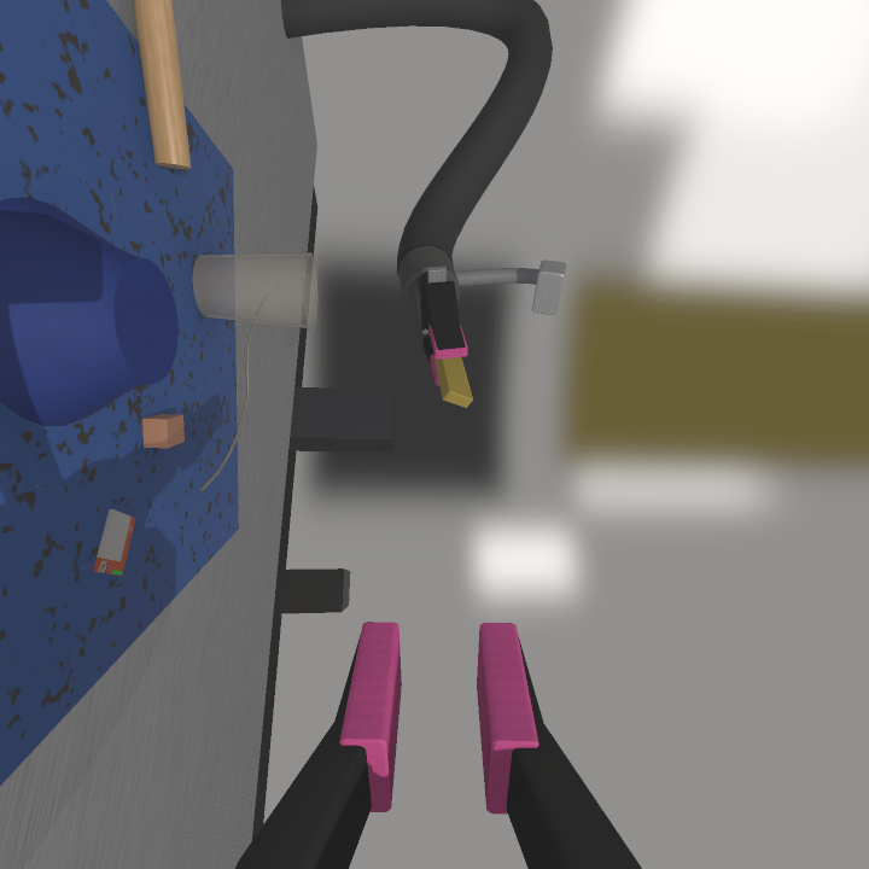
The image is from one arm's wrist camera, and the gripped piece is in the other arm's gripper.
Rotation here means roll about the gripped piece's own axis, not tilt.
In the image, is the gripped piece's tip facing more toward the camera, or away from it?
toward

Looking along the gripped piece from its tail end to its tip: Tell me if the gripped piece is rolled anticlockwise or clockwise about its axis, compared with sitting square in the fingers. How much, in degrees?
anticlockwise, 31 degrees

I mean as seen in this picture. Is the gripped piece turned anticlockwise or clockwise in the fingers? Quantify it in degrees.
clockwise, 31 degrees
